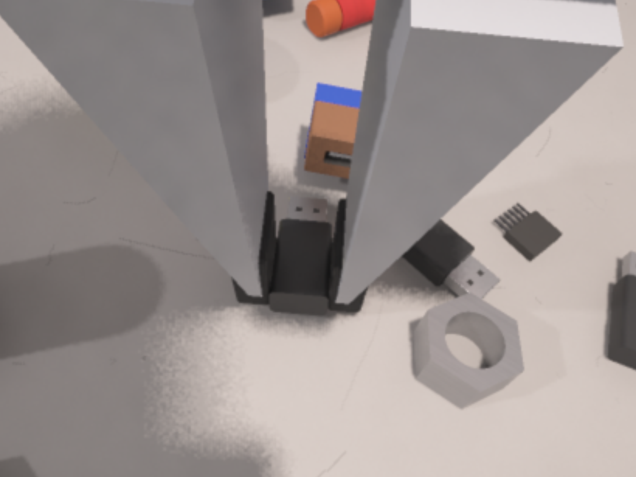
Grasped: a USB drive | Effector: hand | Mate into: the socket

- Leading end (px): [308, 202]
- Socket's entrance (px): [344, 160]
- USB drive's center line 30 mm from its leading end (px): [301, 276]
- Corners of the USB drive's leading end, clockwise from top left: [289, 195], [327, 198], [326, 209], [289, 205]
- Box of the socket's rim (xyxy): [322, 150, 366, 169]
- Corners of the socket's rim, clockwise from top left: [325, 150], [366, 157], [363, 169], [322, 162]
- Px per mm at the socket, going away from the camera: 2.4
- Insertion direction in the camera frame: [0.08, -0.84, 0.53]
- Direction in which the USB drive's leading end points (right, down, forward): [0.05, -0.79, 0.62]
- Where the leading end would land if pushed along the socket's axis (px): [310, 184]
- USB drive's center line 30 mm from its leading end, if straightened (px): [298, 281]
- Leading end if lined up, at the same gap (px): [343, 178]
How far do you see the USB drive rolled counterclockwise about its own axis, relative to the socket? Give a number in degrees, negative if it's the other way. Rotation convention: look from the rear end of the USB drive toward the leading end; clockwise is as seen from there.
+6
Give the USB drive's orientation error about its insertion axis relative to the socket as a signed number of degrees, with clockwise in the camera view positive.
-6°
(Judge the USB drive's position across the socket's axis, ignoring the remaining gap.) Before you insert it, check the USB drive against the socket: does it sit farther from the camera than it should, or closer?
Farther
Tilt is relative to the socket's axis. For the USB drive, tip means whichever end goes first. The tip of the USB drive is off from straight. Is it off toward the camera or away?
away
